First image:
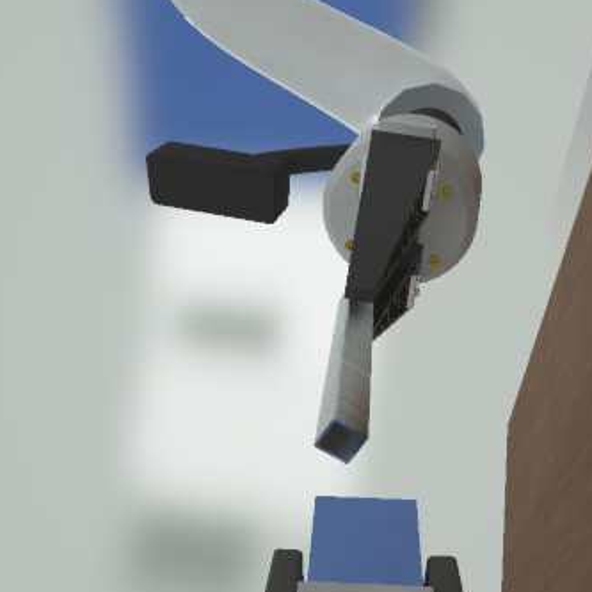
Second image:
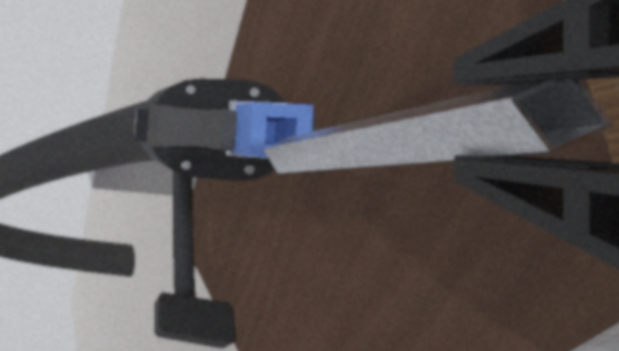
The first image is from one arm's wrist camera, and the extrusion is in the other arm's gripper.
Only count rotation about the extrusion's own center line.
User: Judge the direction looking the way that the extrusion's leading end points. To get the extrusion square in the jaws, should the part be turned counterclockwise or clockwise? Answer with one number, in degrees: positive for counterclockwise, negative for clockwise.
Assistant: -27
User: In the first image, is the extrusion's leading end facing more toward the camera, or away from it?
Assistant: toward
